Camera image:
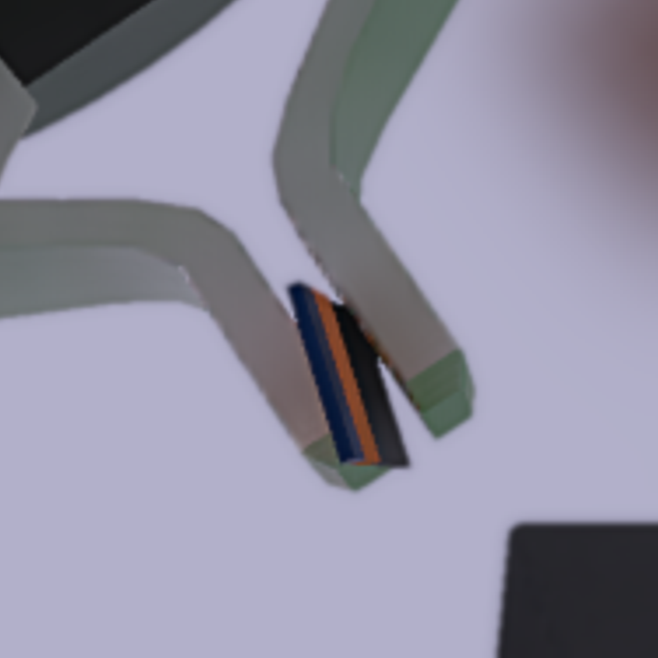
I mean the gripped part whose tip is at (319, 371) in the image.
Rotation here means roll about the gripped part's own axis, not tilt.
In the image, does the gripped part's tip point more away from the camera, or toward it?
toward
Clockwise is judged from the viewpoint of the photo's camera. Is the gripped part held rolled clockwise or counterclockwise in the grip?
clockwise
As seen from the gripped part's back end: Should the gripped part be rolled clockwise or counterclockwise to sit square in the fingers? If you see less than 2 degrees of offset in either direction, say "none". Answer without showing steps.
clockwise
